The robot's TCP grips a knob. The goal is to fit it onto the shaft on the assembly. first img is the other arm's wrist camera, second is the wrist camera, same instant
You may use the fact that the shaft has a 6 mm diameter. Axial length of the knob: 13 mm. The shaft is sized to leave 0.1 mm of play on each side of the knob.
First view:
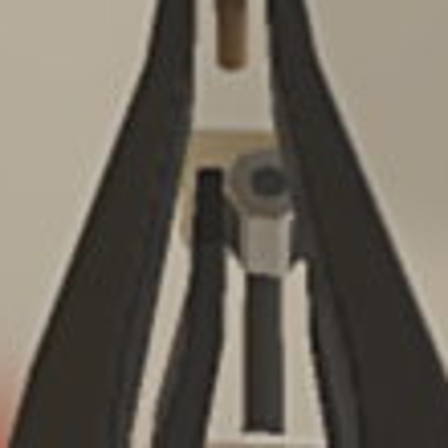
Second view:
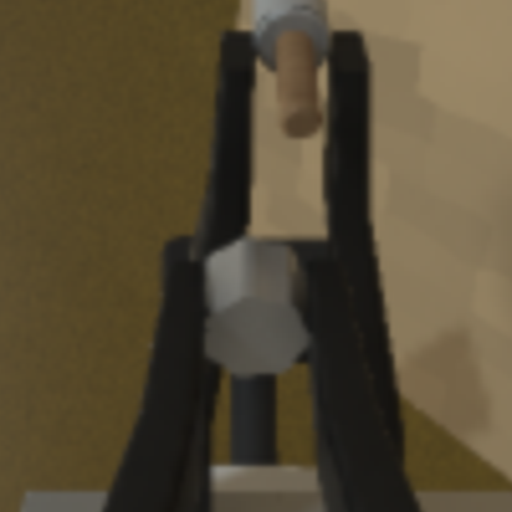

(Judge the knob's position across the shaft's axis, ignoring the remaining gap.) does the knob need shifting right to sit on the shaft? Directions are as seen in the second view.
yes
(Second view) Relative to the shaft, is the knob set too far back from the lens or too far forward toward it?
Too far back from the lens, 25 mm.
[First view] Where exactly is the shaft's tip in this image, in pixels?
(231, 64)
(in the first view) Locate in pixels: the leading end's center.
(268, 181)
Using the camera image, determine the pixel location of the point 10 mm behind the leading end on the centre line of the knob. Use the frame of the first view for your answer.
(268, 223)
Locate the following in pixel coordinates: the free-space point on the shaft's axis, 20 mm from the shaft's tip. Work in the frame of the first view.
(233, 141)
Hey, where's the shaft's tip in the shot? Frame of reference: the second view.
(301, 124)
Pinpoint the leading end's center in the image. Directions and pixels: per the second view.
(254, 275)
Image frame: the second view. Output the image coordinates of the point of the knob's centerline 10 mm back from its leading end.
(255, 322)
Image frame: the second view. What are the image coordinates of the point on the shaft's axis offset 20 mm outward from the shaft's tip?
(309, 213)
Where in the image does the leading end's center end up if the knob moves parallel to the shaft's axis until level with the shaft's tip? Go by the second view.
(254, 270)
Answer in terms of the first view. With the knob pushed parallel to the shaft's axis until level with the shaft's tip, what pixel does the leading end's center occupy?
(268, 176)
